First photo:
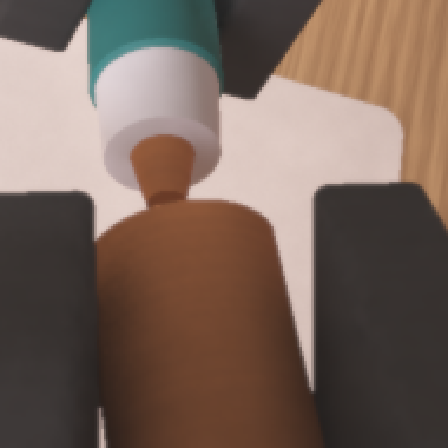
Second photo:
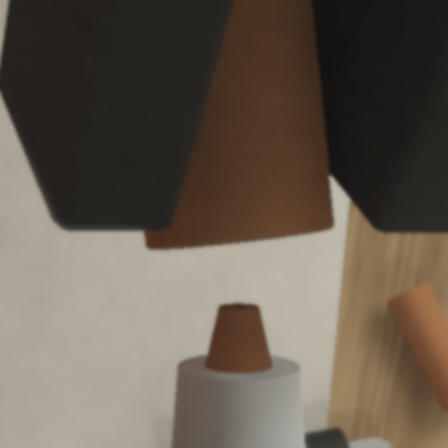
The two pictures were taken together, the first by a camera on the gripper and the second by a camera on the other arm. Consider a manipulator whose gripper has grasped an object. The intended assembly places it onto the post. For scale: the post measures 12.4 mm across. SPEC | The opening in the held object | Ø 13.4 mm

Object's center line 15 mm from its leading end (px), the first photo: (210, 422)
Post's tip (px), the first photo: (166, 203)
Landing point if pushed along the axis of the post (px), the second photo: (239, 309)
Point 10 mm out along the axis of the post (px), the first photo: (174, 299)
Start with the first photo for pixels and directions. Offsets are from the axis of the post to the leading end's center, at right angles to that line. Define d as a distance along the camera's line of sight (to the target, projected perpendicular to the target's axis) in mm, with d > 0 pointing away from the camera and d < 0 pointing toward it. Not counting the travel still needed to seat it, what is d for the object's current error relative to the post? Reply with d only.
-1.6
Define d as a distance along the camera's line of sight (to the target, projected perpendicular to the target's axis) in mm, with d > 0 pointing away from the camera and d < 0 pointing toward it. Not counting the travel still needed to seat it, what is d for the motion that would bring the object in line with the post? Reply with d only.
1.6
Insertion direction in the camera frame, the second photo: [0.00, 0.99, 0.15]
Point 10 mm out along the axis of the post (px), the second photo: (239, 195)
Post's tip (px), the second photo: (239, 306)
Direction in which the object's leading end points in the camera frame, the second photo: [0.12, 0.99, 0.08]
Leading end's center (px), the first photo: (180, 250)
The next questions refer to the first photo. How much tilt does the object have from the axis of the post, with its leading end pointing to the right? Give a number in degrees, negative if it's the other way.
-4
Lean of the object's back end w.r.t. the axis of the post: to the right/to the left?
Right
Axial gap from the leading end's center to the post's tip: 6.2 mm
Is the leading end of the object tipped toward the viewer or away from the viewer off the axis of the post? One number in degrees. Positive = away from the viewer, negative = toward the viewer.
-6
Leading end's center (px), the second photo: (239, 239)
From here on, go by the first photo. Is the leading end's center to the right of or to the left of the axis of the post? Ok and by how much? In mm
Right, 0.9 mm
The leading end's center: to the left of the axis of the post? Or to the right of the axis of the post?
Right
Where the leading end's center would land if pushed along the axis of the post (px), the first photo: (175, 191)
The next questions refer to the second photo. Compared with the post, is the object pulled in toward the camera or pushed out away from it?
Pulled in
